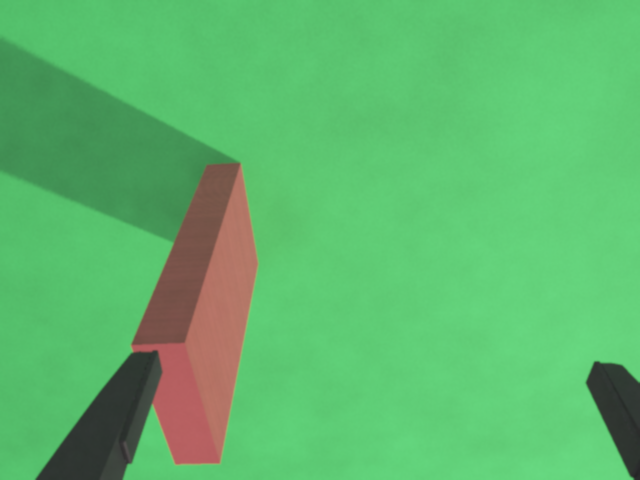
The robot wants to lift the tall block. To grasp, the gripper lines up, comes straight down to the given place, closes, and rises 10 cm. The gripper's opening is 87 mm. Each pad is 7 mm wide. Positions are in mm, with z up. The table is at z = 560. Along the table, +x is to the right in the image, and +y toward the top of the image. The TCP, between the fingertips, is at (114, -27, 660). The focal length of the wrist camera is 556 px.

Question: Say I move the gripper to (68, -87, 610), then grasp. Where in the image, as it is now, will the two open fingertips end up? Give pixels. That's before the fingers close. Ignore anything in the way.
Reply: (93, 373) and (348, 379)

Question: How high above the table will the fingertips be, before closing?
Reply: 50 mm

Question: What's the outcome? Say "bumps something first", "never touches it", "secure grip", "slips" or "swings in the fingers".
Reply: never touches it

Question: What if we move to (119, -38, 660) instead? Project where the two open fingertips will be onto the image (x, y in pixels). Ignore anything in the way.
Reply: (194, 395) and (601, 406)

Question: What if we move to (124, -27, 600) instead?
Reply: (248, 210) and (547, 216)

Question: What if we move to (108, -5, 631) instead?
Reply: (154, 197) and (542, 205)

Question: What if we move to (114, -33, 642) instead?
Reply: (184, 321) and (554, 330)

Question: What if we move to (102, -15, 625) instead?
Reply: (140, 219) and (498, 226)

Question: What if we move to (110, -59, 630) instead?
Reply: (194, 360) and (505, 368)

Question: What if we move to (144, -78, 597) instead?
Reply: (316, 330) and (567, 336)
